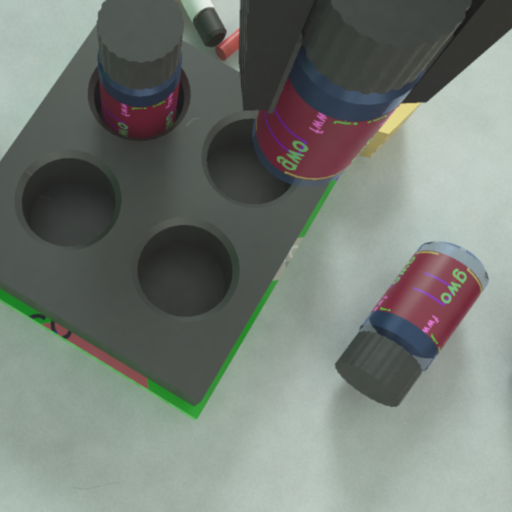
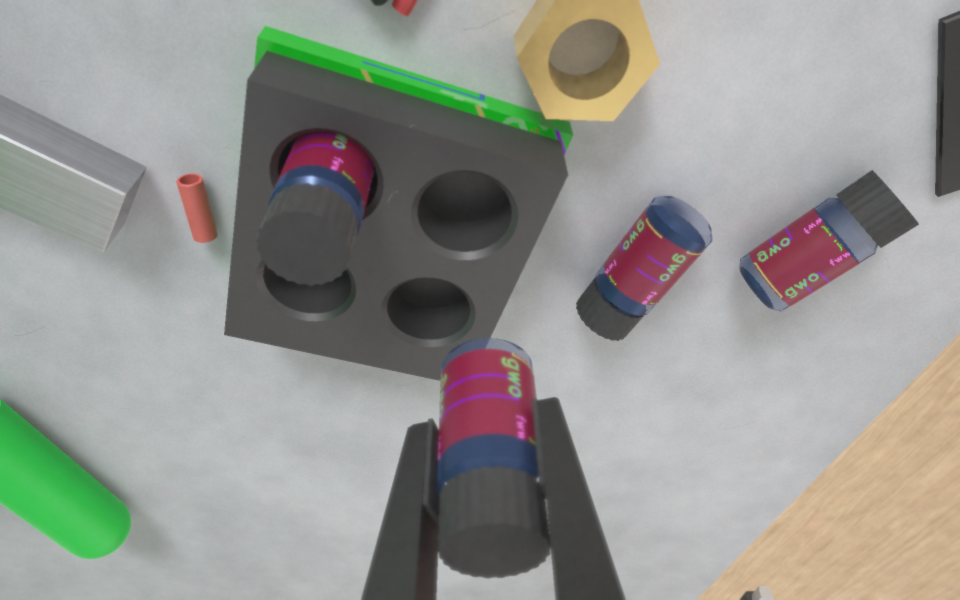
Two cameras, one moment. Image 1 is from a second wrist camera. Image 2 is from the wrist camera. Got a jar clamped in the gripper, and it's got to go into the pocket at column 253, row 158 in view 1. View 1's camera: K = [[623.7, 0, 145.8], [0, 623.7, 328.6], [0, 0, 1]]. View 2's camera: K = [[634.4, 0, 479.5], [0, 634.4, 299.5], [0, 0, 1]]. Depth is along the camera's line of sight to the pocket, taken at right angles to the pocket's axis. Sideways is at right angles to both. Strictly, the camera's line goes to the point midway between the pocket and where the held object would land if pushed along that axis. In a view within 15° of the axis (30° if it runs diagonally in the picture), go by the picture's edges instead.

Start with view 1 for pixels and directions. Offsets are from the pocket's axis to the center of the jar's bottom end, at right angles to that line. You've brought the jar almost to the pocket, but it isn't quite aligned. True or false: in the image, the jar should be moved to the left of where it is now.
True

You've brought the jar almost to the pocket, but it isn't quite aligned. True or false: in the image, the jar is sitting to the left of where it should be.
False

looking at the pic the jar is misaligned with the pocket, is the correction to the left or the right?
to the left

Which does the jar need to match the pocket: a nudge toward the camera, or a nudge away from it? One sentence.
It needs a nudge away from the camera.

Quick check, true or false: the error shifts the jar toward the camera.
True

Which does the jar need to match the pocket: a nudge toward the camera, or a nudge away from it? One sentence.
It needs a nudge away from the camera.
